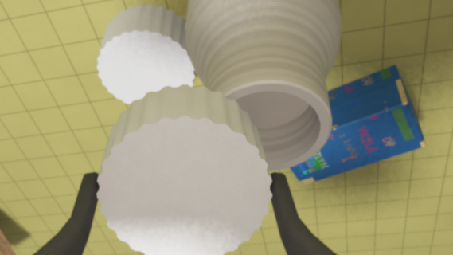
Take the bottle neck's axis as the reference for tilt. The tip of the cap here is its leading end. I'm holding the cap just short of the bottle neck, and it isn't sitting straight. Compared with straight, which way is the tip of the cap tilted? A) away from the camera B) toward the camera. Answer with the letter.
A
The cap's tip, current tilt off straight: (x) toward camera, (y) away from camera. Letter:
y
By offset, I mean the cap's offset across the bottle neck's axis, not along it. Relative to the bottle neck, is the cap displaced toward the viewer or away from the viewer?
Away from the viewer
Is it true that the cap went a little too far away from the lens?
Yes
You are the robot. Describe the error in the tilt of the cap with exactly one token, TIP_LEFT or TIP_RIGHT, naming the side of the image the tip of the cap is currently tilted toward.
TIP_LEFT
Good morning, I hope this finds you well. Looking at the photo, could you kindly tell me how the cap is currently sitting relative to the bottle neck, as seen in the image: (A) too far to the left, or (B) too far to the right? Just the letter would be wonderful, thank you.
A
